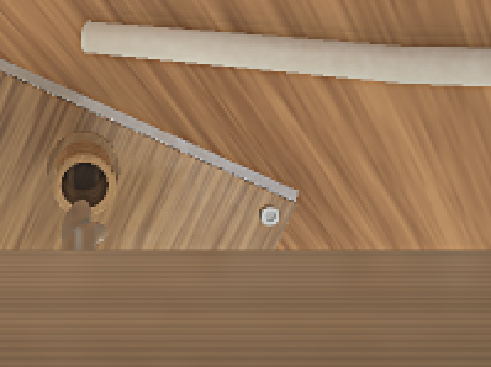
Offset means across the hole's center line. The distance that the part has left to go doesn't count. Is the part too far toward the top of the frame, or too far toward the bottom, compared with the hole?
Too far toward the bottom

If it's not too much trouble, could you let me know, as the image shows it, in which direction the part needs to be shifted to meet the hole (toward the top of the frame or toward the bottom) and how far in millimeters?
Toward the top of the frame, 5 mm
